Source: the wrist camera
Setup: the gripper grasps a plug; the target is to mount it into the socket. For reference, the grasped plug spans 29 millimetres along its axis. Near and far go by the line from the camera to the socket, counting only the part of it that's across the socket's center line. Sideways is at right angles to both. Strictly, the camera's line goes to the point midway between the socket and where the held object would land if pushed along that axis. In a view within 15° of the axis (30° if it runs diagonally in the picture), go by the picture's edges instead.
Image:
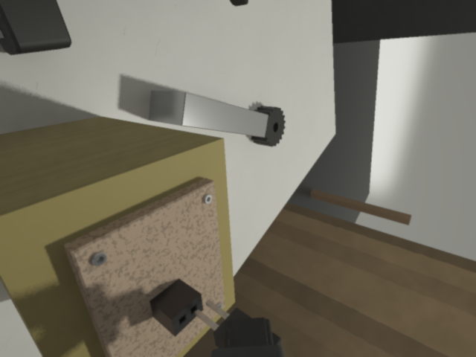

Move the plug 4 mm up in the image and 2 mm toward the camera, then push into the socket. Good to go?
No. That move goes the wrong way. Roll the plug 3° clockwise, as seen from its back end. Move the plug 4 mm down in the image and 2 mm toward the camera. Then guide it straight in.

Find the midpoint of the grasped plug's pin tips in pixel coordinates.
[202, 307]

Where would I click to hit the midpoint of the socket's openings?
[188, 314]

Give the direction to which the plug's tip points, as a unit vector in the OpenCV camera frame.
[-0.76, -0.23, 0.61]

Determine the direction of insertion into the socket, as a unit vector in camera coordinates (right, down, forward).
[-0.78, -0.22, 0.59]

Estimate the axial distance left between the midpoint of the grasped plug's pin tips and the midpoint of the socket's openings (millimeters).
2 mm

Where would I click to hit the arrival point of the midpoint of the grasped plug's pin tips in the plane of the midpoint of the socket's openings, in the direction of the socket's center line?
[198, 304]

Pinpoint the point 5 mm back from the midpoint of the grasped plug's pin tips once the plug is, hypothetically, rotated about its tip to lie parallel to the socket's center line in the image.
[212, 314]
